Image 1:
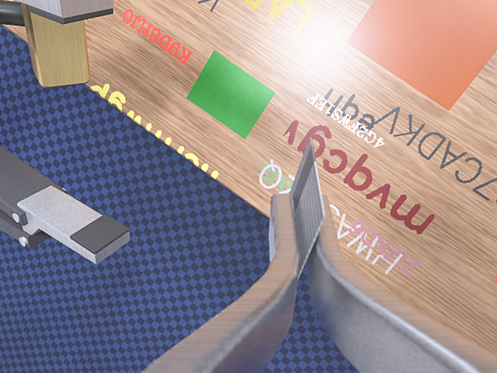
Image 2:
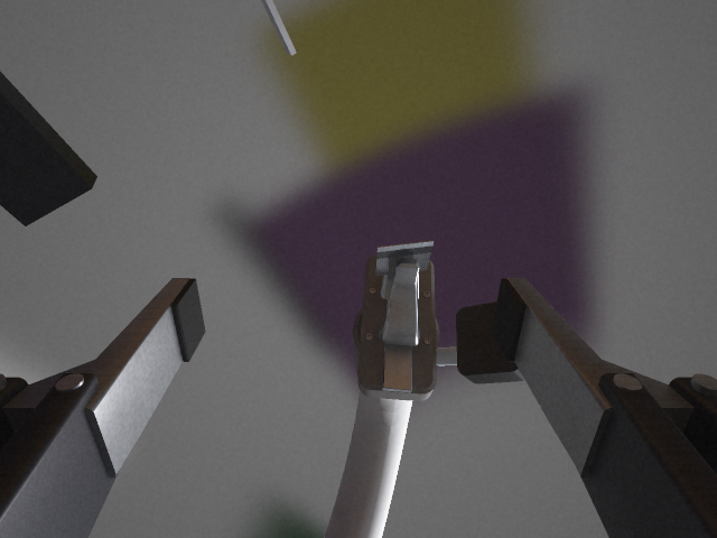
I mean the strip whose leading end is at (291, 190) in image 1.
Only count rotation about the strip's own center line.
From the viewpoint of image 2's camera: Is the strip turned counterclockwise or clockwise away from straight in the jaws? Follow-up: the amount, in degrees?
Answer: 12.1° counterclockwise
